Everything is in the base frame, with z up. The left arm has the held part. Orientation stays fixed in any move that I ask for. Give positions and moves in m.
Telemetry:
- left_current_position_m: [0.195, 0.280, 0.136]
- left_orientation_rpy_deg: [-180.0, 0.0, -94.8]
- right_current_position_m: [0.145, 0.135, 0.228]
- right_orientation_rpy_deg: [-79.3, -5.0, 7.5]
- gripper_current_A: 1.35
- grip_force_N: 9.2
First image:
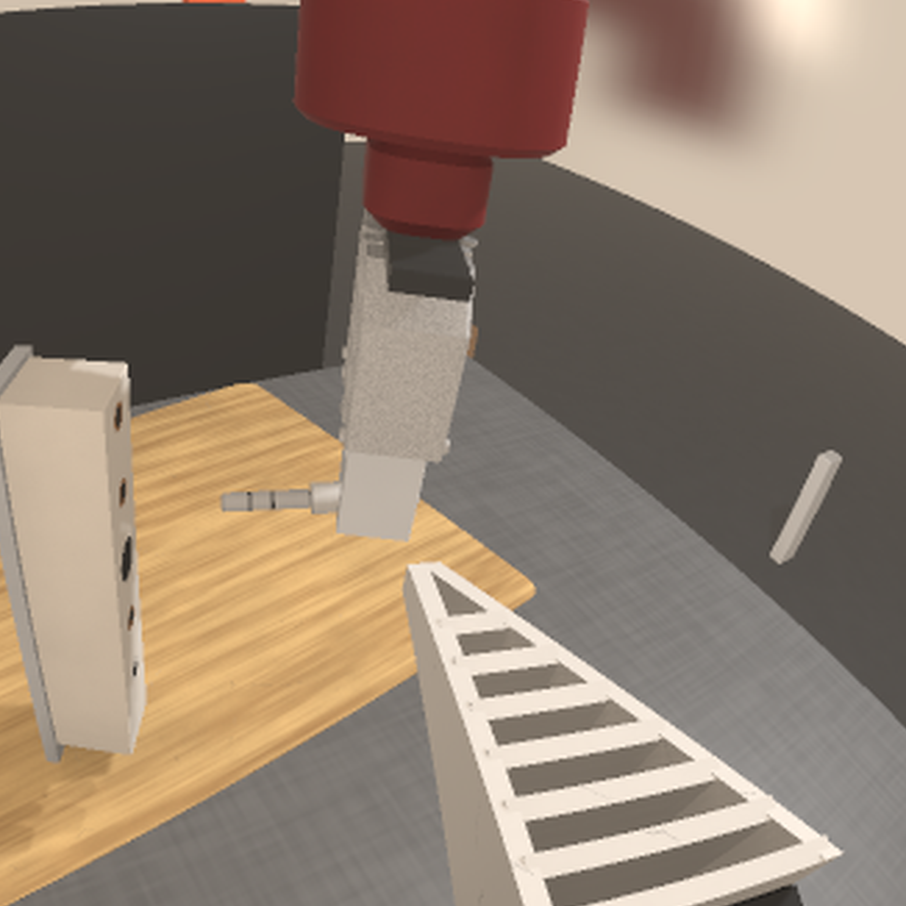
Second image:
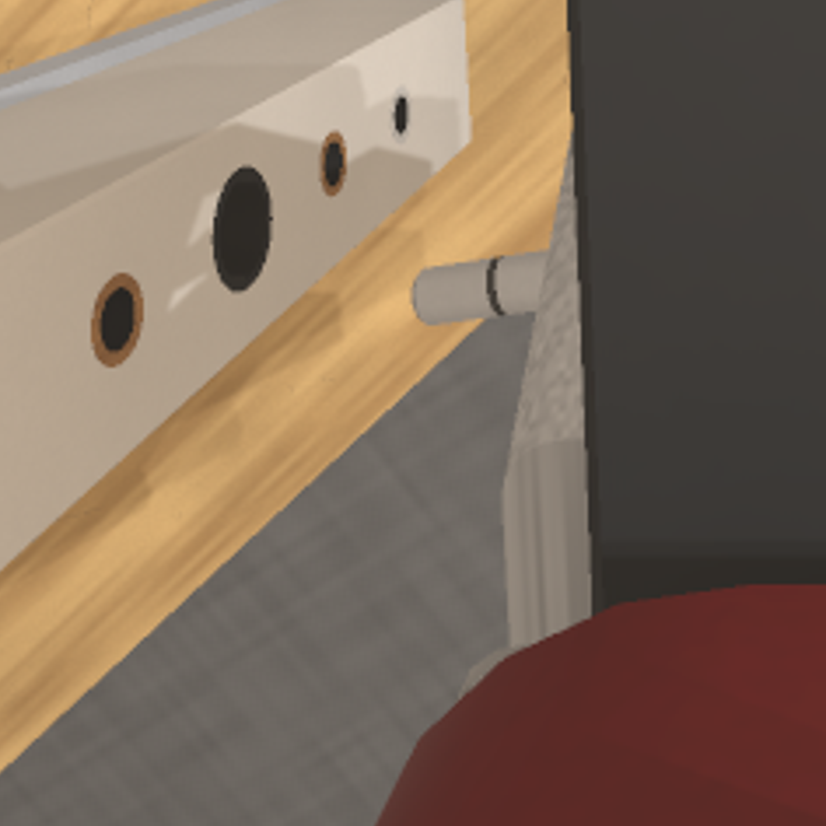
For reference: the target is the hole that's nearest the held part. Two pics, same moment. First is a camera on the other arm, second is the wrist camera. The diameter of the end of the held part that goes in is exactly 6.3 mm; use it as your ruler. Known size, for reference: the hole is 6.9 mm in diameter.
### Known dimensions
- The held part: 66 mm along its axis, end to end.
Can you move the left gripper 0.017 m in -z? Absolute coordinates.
[0.195, 0.280, 0.119]
